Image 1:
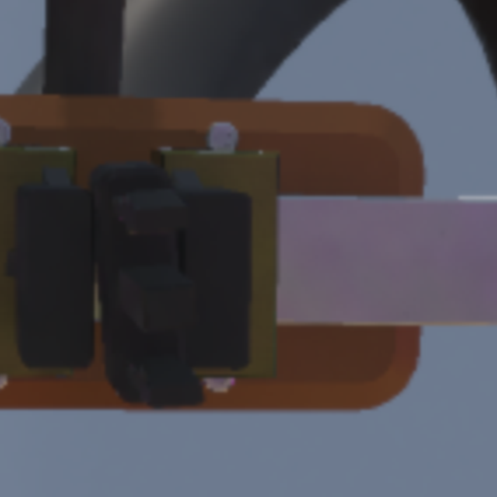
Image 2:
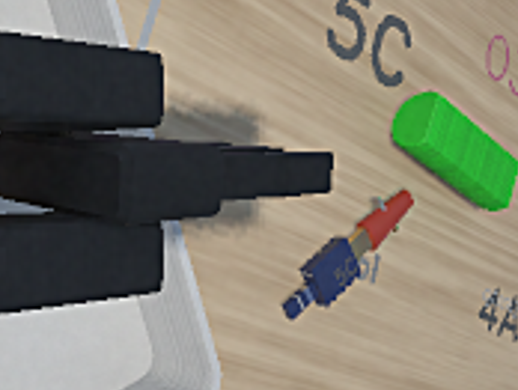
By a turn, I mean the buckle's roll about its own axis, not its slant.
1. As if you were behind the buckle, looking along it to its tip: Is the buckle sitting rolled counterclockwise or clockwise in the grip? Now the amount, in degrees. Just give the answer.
Clockwise, 6°

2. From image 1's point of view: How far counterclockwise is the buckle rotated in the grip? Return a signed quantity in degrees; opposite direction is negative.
6

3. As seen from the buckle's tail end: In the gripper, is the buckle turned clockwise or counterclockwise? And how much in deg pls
Clockwise, 6°
